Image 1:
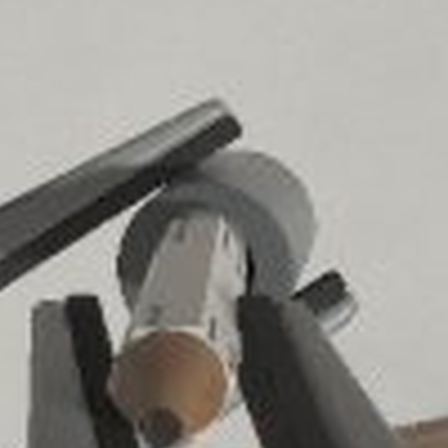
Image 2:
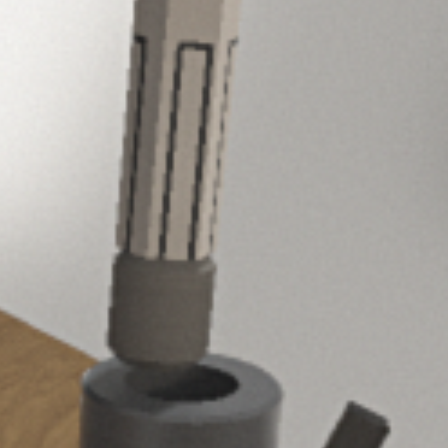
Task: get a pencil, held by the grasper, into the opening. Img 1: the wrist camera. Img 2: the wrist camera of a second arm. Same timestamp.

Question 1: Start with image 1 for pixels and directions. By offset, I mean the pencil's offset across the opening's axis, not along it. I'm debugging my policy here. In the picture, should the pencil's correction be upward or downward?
Downward

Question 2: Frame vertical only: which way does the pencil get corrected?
Toward the bottom

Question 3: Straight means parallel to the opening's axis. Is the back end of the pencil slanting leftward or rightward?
It slants rightward.
